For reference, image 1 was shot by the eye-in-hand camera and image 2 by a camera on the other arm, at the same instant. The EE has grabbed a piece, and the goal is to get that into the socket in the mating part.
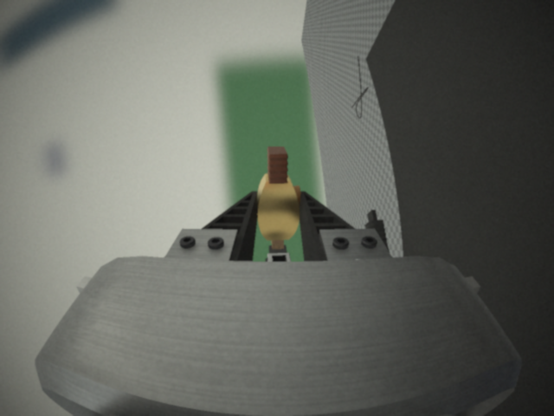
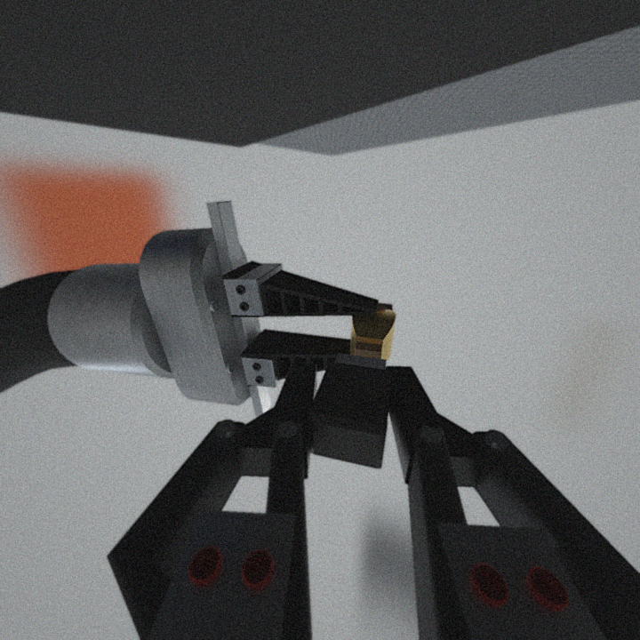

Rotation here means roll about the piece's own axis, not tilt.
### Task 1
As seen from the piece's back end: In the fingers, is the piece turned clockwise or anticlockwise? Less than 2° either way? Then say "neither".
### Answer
anticlockwise
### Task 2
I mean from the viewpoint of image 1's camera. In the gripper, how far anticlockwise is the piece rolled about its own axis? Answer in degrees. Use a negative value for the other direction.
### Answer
5
